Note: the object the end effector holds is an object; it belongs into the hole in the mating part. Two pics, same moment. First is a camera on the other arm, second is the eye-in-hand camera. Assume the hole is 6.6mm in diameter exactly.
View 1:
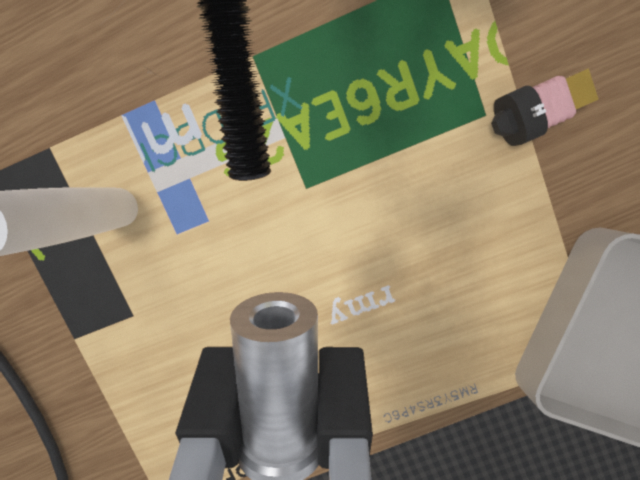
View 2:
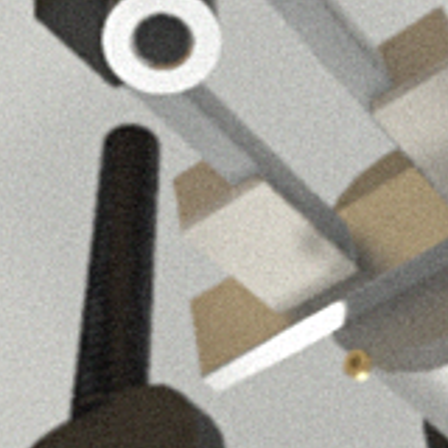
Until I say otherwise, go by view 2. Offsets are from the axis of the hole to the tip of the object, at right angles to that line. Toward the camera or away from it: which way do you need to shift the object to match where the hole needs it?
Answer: Toward

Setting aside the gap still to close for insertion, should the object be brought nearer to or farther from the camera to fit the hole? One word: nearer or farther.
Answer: nearer

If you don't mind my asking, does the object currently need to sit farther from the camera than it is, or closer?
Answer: closer

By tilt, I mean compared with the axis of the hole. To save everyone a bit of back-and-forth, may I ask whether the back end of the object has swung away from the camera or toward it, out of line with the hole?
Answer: Away

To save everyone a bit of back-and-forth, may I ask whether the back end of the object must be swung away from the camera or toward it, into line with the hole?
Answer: Toward

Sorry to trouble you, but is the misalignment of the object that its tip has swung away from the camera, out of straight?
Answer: No

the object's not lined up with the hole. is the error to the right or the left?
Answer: to the left

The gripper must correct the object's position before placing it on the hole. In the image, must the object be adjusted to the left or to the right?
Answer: To the right

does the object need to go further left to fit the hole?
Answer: no
